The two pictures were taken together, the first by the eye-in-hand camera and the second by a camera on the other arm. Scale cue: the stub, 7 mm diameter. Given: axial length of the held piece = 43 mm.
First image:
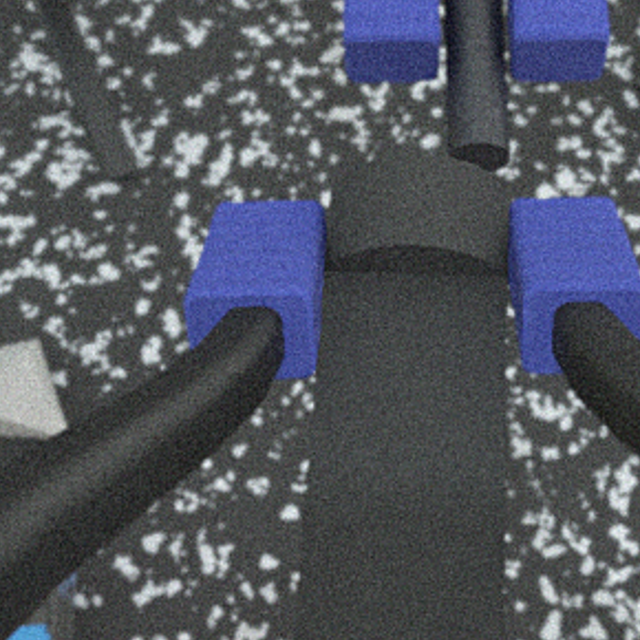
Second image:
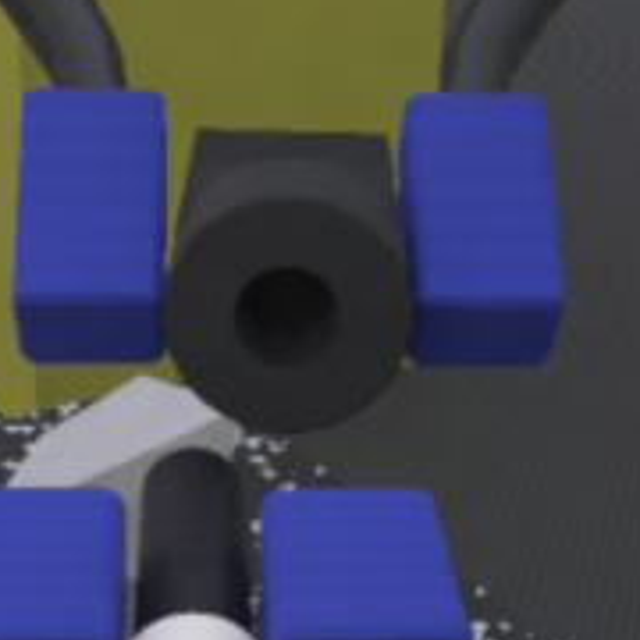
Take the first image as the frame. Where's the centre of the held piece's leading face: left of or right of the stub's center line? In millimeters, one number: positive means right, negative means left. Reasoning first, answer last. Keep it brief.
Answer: Leading end at (420,198), stub at (479,159)
Gap along the axis ≈ 9.7 mm
Pushed straight on, it lands at (418,114)
Its miss has a component of 59.3 px left
Scale that way ≈ 9.39 px/mm
Offset = 59.3 / 9.39 = 6.3 mm
=> -6.3
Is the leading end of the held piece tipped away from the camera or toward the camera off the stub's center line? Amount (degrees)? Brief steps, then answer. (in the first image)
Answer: If it were straight, the held piece would be seen about 62° from end-on
It's seen about 61° from end-on
Its rear end leans 62 - 61 = 1° toward the camera, so its leading end points away from the camera
=> 1° away
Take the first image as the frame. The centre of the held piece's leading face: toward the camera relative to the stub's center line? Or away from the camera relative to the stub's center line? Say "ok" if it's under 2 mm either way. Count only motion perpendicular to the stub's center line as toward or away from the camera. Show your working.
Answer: The first image: leading end at (420,198), stub at (479,159)
The second image: leading end at (287,318), stub at (193,494)
Let g be the gap along the axis, d the offset away from the first image's camera, and s the offset to the right in the first image
s ≈ -6.3 mm
In the first image it looks 3.6 mm out along the axis: 0.87 g + 0.5 d + 0.01 s = 3.6
In the second image it looks 12.4 mm out along the axis: 0.41 g - 0.91 d + 0.03 s = 12.4
Solving: g = 9.7 mm, d = -9.5 mm
=> toward
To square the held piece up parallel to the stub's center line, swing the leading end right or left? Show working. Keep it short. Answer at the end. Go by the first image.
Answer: Leading end at (420,198)
30 mm back along its center line: (406,496)
If it were straight, that would be at (424,496)
The difference has a component of 17.8 px left
At about 11.29 px/mm, that's 17.8 / 11.29 = 1.6 mm
Its rear end leans asin(1.6 / 30) = 3° that way, so its leading end points right
=> left
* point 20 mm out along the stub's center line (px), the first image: (486,327)
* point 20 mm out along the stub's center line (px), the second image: (192,389)
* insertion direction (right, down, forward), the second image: [0.05, 0.46, -0.89]
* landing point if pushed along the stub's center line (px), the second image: (293,366)
